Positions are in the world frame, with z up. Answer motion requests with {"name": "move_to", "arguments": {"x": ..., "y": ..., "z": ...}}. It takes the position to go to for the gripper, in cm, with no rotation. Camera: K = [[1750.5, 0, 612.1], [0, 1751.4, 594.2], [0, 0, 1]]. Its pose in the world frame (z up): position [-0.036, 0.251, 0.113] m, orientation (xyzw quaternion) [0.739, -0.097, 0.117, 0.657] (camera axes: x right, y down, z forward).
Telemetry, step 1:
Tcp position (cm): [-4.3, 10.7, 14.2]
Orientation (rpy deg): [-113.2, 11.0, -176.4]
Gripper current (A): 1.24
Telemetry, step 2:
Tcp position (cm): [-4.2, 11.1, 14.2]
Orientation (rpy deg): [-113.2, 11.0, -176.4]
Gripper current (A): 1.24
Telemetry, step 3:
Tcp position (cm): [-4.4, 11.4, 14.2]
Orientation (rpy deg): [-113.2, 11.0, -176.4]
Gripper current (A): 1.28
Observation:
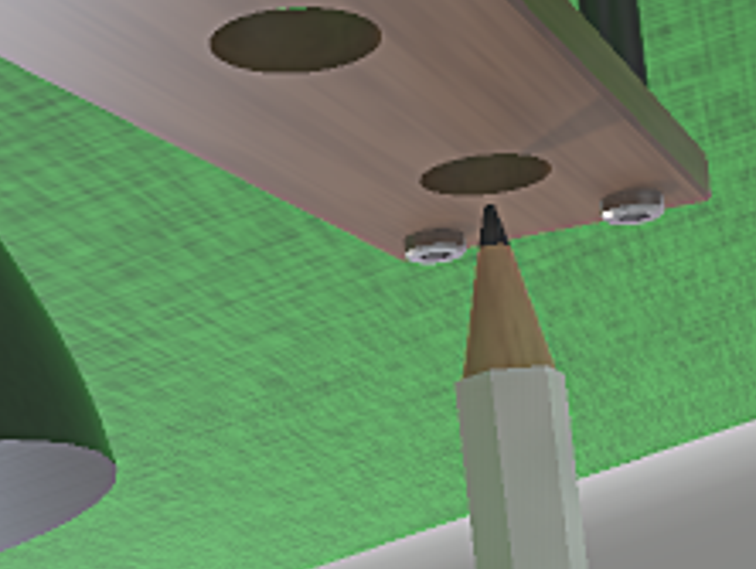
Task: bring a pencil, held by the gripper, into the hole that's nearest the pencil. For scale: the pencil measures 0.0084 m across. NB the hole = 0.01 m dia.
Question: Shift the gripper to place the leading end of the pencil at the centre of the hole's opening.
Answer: {"name": "move_to", "arguments": {"x": -4.4, "y": 11.4, "z": 14.0}}

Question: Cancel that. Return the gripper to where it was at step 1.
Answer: {"name": "move_to", "arguments": {"x": -4.3, "y": 10.7, "z": 14.2}}
